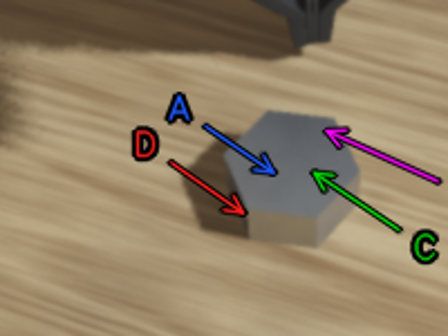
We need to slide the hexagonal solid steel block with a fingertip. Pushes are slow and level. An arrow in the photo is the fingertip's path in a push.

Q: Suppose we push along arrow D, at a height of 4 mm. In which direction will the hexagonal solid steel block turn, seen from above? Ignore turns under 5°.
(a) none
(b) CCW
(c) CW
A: b
